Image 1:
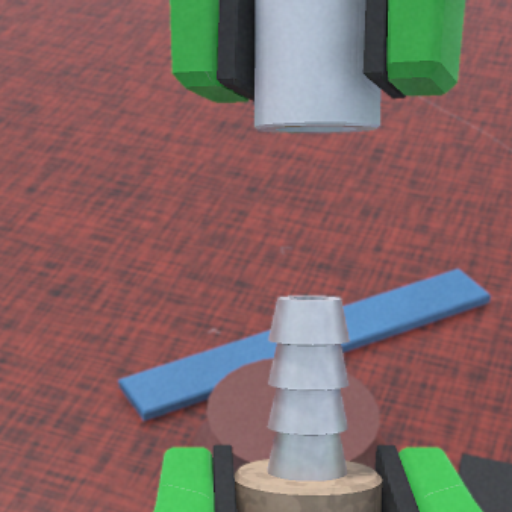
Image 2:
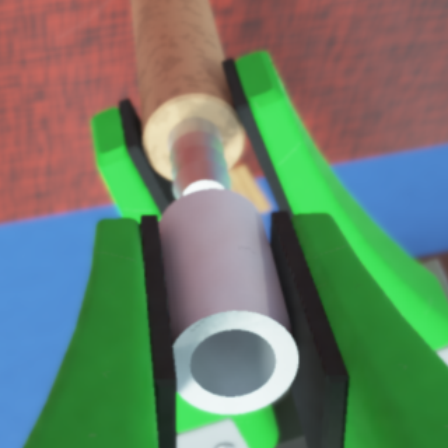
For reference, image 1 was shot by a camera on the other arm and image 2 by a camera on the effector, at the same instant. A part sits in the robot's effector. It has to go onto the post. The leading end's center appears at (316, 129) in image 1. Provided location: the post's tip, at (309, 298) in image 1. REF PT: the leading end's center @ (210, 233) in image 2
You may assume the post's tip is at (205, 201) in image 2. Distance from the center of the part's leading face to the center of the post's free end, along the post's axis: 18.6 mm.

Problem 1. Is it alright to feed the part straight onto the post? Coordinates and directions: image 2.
No. Shift the part 6 mm away from the viewer. Then push it straight on.
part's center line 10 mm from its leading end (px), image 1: (318, 37)
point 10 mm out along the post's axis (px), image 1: (310, 206)
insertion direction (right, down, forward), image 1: [0.00, 0.99, 0.13]
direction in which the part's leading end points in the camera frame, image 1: [0.00, 0.99, 0.13]
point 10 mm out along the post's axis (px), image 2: (211, 237)
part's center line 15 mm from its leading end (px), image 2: (222, 301)
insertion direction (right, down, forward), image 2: [-0.01, -0.48, 0.88]
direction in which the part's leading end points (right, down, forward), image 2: [0.00, -0.48, 0.88]
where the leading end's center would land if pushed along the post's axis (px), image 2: (198, 165)
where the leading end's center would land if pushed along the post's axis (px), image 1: (314, 294)
